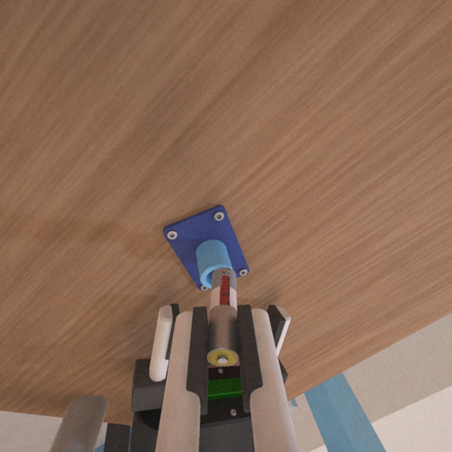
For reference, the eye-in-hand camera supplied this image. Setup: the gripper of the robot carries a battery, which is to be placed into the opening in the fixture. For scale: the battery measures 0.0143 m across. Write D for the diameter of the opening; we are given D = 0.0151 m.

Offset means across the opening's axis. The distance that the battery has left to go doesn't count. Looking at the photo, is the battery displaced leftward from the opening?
No
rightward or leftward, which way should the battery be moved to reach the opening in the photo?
leftward
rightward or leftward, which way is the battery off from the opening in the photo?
rightward
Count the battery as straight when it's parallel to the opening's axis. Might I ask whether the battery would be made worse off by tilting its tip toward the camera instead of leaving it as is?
No
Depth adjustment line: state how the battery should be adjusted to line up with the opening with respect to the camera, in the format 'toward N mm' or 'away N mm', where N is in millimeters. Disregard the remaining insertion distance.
away 9 mm
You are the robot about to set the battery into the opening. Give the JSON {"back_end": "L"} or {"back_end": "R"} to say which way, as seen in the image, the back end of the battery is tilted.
{"back_end": "L"}
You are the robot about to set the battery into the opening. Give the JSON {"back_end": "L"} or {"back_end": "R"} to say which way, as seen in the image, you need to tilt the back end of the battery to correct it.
{"back_end": "R"}
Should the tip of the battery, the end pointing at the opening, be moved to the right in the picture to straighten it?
No
